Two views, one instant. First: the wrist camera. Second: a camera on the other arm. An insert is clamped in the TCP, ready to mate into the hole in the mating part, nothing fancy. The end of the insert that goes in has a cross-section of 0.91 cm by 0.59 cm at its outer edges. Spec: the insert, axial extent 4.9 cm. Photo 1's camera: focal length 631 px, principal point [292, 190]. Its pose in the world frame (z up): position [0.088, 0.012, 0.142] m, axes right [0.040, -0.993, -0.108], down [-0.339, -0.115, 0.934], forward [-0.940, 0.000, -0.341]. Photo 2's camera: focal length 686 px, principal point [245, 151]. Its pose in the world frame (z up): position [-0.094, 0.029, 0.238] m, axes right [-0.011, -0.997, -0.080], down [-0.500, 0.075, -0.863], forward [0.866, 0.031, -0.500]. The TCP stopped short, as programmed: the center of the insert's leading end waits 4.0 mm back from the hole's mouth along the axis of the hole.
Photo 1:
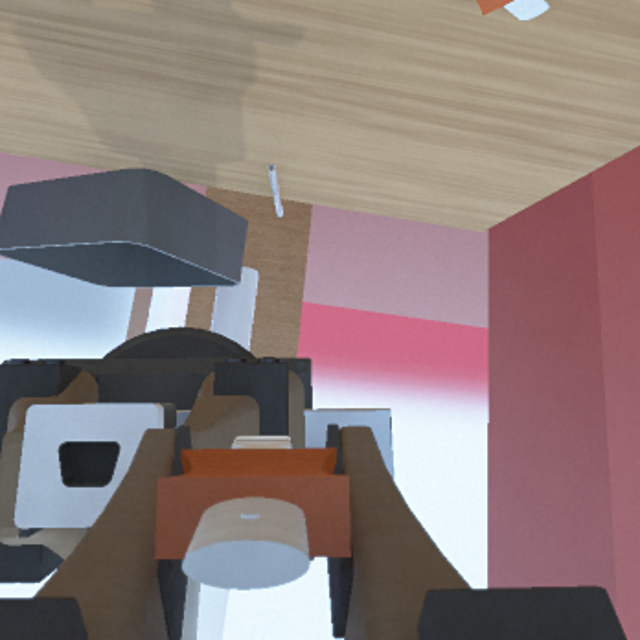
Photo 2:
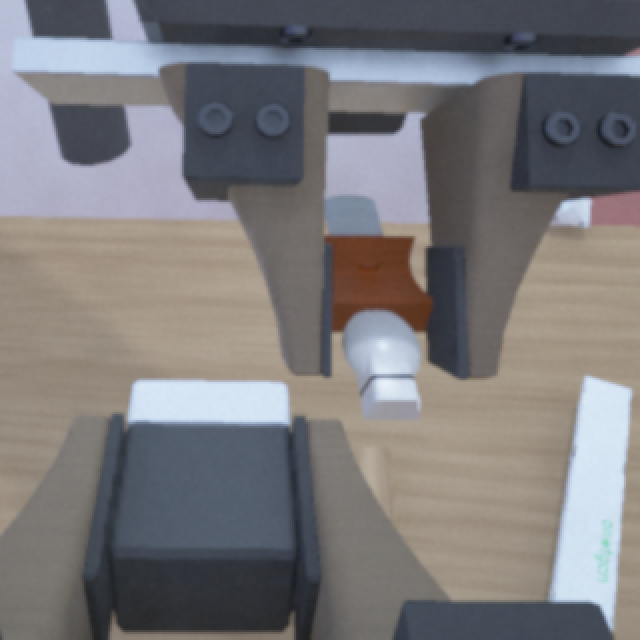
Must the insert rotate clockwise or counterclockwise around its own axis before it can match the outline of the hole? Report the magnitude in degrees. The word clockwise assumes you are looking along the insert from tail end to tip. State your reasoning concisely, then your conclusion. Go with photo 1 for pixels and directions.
Across its tip, its midline runs from [236, 455] to [288, 454]
Matched to the hole, that would run from [236, 455] to [288, 454]
So it's rolled about 0°
=> 0°
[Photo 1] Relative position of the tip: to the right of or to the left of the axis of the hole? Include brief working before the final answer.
Tip at [262, 454], hole at [88, 464]
Gap along the axis ≈ 4.0 mm
Pushed straight in, it lands at [262, 452]
Its miss has a component of 174.1 px right
Scale that way ≈ 6.06 px/mm
Offset = 174.1 / 6.06 = 28.7 mm
=> Right
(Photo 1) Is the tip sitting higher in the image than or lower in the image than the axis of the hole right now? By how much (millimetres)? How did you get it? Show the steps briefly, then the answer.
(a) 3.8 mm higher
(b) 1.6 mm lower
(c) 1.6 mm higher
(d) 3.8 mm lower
Tip at [262, 454], hole at [88, 464]
Gap along the axis ≈ 4.0 mm
Pushed straight in, it lands at [262, 452]
Its miss has a component of 10.6 px toward the top of the picture
Scale that way ≈ 6.53 px/mm
Offset = 10.6 / 6.53 = 1.6 mm
=> c
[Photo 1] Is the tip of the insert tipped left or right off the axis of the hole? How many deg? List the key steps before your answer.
Tip at [262, 454]
30 mm back along its center line: [255, 505]
If it were straight, that would be at [260, 475]
The difference has a component of 5.0 px left
At about 8.67 px/mm, that's 5.0 / 8.67 = 0.6 mm
Its tail end leans asin(0.6 / 30) = 1° that way, so its tip points right
=> Right, 1°
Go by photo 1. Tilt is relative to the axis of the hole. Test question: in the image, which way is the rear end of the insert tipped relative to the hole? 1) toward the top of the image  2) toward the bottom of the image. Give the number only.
2
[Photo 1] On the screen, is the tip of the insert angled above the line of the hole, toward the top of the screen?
Yes
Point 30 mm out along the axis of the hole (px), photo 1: [20, 487]
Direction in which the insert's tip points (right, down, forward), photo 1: [-0.02, 0.22, 0.98]
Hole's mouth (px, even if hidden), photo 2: [209, 424]
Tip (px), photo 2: [395, 410]
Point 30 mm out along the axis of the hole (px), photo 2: [215, 285]
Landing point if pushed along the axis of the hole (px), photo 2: [400, 432]
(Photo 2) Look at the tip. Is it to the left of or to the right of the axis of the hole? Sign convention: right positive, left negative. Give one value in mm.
28.2
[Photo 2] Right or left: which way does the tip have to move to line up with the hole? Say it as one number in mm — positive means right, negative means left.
-28.2
